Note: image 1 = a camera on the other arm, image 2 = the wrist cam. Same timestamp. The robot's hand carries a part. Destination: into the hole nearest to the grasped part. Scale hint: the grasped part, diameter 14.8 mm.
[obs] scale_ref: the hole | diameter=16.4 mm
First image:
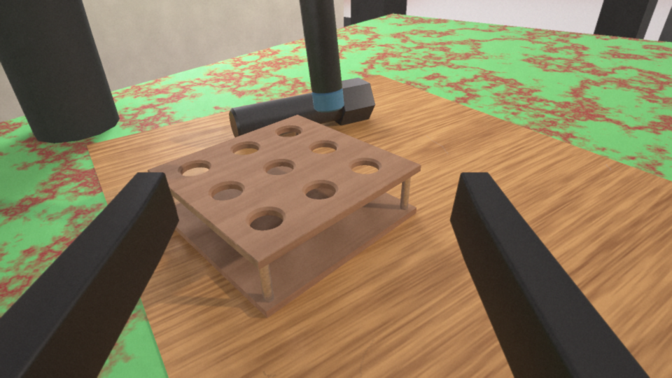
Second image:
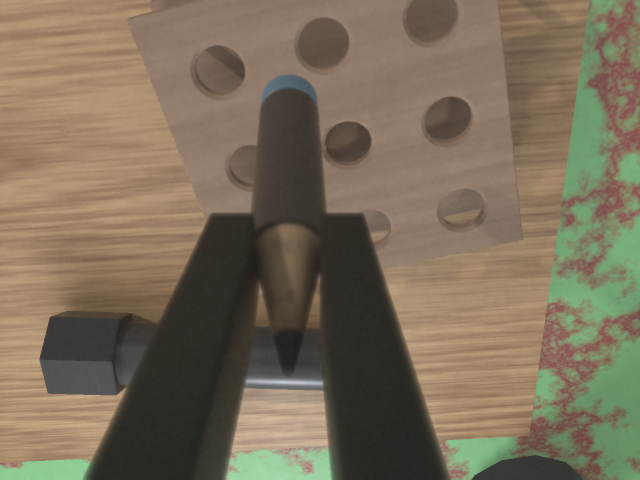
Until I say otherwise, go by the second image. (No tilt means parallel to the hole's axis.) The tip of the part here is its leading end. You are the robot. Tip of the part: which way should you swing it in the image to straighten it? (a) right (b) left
a
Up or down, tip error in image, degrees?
Up 6°
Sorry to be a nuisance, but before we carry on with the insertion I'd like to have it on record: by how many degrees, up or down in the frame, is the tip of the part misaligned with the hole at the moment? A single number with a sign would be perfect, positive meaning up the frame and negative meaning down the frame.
+6°
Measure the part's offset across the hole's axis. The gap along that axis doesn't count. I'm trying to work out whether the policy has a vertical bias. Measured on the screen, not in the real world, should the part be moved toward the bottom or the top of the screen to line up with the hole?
Top
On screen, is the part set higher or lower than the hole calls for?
lower
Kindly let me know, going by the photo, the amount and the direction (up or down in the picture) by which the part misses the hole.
Down, 4.4 mm
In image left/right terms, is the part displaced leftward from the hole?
Yes
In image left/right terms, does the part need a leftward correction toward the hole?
No
